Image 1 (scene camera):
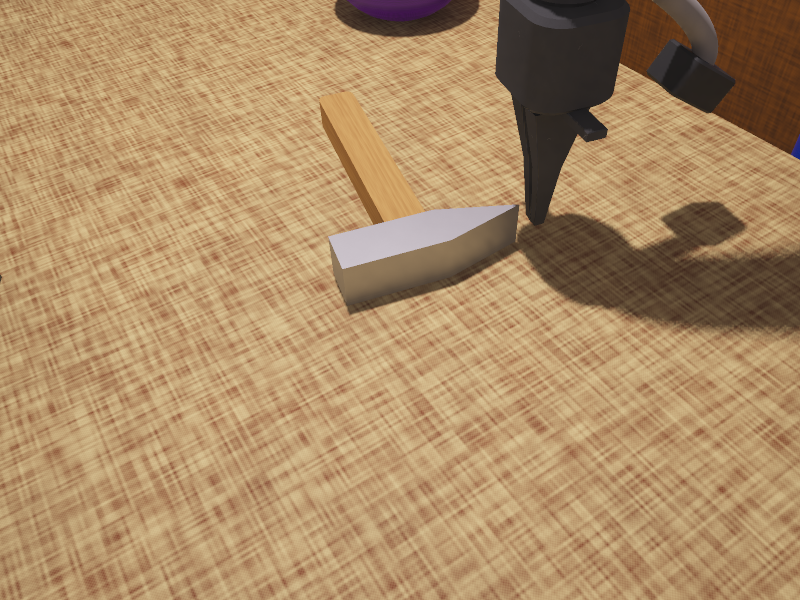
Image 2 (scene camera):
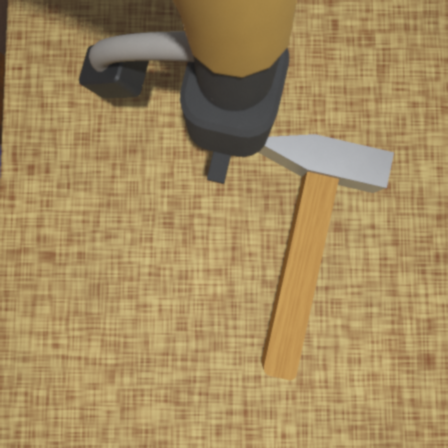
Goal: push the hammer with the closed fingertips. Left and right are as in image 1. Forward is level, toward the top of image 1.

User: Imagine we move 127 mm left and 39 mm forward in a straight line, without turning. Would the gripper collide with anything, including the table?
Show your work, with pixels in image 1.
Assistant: Path of the gripper's tip: (534, 220) to (345, 189)
Height above the table: 8 mm to 9 mm
After 82 mm, a finger hits the hammer at (405, 180).
Answer: Yes.
